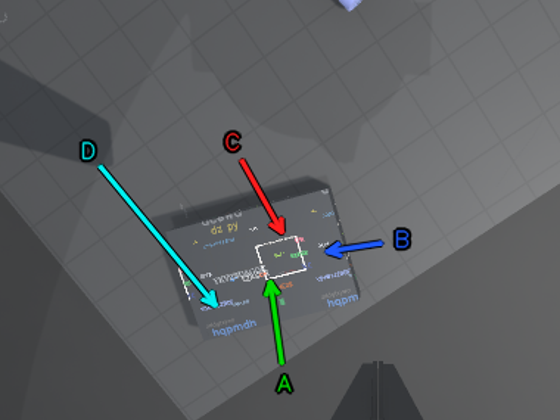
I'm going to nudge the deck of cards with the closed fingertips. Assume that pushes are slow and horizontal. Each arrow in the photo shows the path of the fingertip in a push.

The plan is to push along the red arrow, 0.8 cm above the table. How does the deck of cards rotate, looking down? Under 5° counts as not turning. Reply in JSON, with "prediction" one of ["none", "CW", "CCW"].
{"prediction": "CW"}
